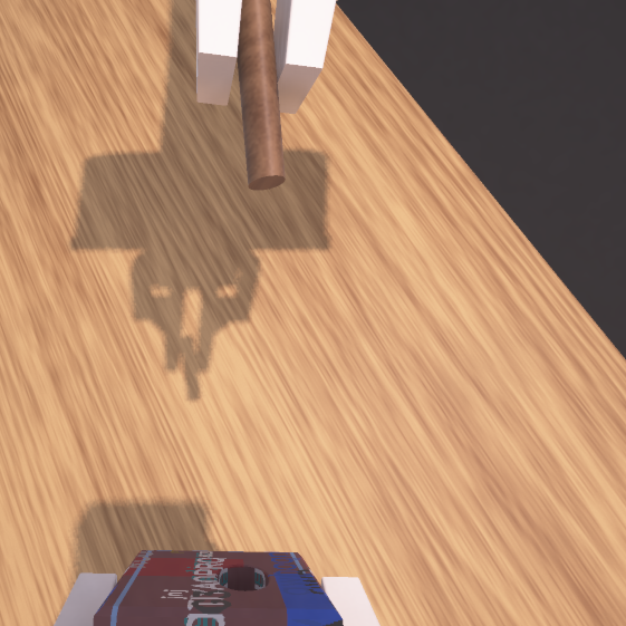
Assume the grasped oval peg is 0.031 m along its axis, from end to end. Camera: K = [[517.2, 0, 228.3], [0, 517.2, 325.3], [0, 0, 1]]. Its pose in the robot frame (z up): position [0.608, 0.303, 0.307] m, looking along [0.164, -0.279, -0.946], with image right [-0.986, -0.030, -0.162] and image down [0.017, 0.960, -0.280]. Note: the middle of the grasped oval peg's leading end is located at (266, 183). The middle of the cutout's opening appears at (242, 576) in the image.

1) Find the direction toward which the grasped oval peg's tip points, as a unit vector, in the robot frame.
[-0.06, 0.93, -0.37]
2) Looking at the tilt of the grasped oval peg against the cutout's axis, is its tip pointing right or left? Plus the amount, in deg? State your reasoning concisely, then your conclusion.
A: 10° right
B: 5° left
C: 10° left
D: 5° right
Tip at (266, 183)
30 mm back along its center line: (252, 19)
If it were straight, that would be at (266, 47)
The difference has a component of 14.6 px left
At about 5.16 px/mm, that's 14.6 / 5.16 = 2.8 mm
Its rear end leans asin(2.8 / 30) = 5° that way, so its tip points right
=> D
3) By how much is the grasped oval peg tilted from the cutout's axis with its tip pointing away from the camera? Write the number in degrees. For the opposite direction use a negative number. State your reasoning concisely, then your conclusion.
Tip at (266, 183)
30 mm back along its center line: (252, 19)
If it were straight, that would be at (266, 47)
The difference has a component of 34.4 px towards the camera
At about 3.91 px/mm, that's 34.4 / 3.91 = 8.8 mm
Its rear end leans asin(8.8 / 30) = 17° that way, so its tip points away from the camera
=> 17
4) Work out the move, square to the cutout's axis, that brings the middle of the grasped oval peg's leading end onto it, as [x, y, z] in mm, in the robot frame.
[4.2, -0.3, -3.4]
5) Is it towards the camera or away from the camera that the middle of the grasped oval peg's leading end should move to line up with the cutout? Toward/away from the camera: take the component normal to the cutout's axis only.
away
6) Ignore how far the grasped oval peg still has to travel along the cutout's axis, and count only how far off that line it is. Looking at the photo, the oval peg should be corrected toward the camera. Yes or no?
No
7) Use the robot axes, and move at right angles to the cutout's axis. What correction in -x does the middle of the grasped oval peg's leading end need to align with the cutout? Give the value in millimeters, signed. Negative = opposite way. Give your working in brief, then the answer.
Move right ≈ -3.8 mm, along [-0.99, -0.01, -0.11]
Move away from the camera ≈ 3.9 mm, along [0.11, -0.08, -0.99]
x: -3.8 × -0.99 + 3.9 × 0.11 = 4.2 mm
=> -4.2
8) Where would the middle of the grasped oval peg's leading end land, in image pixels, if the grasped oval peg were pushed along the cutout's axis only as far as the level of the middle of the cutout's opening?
(265, 583)
